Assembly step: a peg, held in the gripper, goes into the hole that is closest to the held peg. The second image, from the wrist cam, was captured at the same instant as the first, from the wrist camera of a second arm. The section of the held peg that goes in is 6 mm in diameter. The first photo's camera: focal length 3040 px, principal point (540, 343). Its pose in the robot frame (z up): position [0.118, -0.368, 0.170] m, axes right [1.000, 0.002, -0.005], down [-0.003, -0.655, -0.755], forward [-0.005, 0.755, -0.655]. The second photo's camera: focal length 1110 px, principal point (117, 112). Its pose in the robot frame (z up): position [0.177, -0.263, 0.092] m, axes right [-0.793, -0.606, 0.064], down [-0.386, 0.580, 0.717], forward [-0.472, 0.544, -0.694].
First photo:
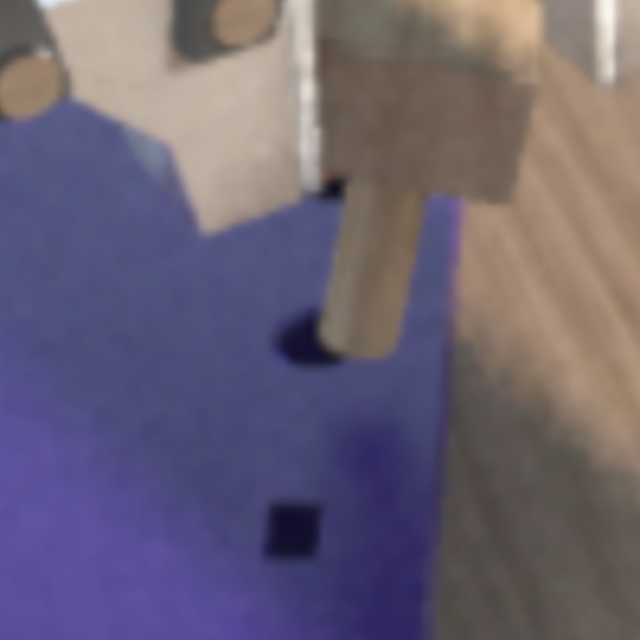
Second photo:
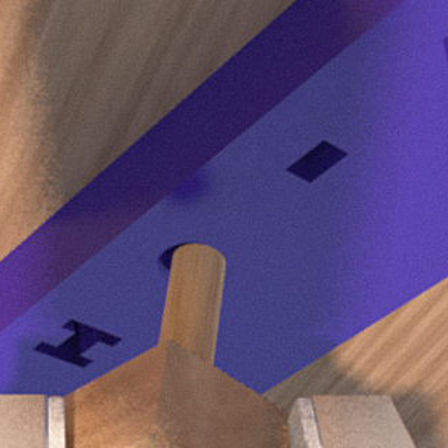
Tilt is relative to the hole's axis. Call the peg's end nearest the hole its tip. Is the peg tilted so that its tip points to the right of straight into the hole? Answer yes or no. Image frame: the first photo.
no
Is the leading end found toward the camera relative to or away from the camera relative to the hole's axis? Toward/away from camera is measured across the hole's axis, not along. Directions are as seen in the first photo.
toward
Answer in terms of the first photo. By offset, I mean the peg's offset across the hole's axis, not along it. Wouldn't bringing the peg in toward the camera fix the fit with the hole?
No
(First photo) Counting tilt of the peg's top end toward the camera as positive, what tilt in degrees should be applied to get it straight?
6°
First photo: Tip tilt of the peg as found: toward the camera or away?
As found, the tip is tilted 6° toward the camera.
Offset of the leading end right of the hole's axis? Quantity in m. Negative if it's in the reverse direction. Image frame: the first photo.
0.0033
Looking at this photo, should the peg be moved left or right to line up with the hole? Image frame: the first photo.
It should be moved left.
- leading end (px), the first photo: (358, 336)
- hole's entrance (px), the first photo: (316, 337)
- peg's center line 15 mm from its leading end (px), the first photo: (391, 171)
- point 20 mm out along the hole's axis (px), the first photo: (301, 136)
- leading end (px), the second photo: (199, 260)
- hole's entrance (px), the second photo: (186, 261)
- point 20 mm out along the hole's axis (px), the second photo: (206, 409)
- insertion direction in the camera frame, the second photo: [-0.06, -0.72, 0.69]
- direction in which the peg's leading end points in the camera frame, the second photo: [0.17, -0.69, 0.70]
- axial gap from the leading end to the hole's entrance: 0.0053 m
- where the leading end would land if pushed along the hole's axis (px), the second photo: (194, 224)
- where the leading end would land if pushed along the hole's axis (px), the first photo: (362, 387)
